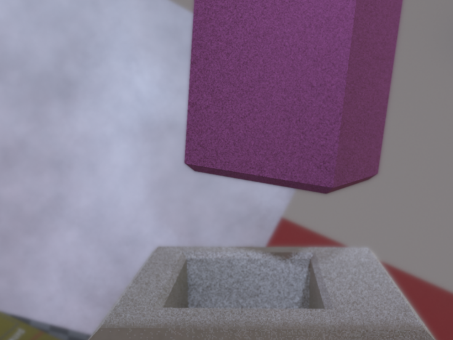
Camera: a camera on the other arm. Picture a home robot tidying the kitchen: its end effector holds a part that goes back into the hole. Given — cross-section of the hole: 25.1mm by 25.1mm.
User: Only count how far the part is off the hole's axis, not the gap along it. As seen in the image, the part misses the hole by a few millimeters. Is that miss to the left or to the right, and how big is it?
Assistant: To the right, 6.7 mm
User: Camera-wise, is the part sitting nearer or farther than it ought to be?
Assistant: nearer
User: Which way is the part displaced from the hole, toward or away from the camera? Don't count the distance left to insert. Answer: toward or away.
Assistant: toward
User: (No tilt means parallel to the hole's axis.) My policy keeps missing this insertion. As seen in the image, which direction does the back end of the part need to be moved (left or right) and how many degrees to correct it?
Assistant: Left, 5 degrees
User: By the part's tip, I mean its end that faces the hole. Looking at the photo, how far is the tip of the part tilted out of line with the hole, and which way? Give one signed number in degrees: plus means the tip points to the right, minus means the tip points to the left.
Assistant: -5°
